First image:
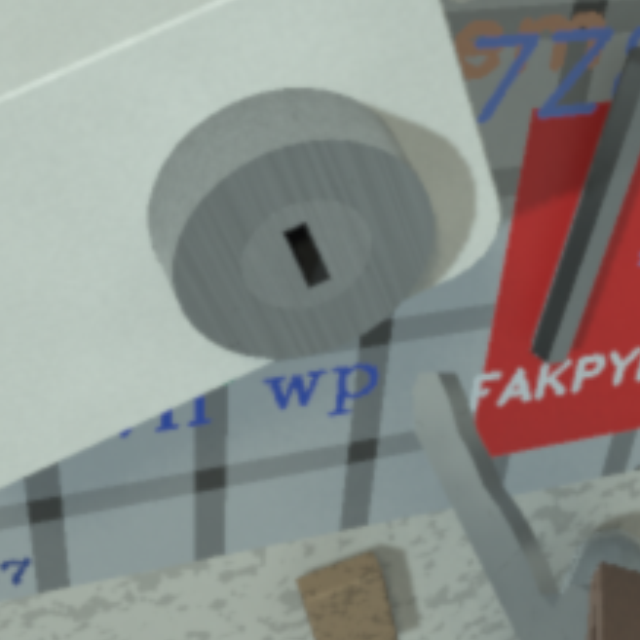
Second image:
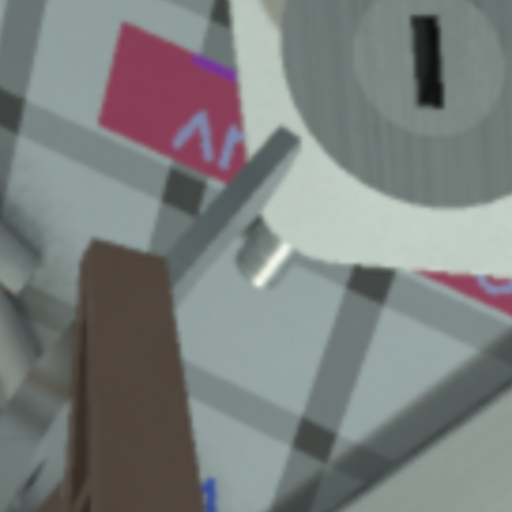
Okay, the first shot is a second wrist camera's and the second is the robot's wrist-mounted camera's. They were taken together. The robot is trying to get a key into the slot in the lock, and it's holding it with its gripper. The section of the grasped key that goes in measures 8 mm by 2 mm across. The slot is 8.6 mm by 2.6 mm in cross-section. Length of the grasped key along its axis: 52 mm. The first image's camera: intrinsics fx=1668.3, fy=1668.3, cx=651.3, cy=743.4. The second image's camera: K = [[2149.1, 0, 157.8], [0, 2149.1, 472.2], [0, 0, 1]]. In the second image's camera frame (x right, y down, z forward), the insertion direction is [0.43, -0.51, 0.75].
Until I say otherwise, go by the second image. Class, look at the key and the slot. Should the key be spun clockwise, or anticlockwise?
anticlockwise

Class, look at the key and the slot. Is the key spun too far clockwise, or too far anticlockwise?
clockwise

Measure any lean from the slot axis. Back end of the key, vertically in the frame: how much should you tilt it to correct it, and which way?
2.0°, up

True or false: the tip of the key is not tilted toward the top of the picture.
False
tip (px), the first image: (425, 381)
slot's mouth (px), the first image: (307, 255)
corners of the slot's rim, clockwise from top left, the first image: (282, 231), (305, 221), (331, 278), (308, 288)
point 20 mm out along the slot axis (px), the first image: (376, 390)
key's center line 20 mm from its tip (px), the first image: (500, 528)
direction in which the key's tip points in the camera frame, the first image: [-0.41, -0.78, 0.47]
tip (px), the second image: (284, 152)
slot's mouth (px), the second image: (427, 61)
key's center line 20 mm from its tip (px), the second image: (185, 267)
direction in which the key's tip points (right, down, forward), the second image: [0.41, -0.54, 0.73]
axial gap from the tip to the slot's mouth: 21.4 mm
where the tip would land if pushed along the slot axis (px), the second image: (378, 57)
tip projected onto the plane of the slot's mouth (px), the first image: (348, 238)

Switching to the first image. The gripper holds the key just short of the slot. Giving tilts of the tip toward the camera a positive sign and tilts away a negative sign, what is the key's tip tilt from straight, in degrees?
-2.2°

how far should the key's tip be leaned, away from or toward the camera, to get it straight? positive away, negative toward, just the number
-2.2°

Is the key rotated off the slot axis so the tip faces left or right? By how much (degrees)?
0.8° right
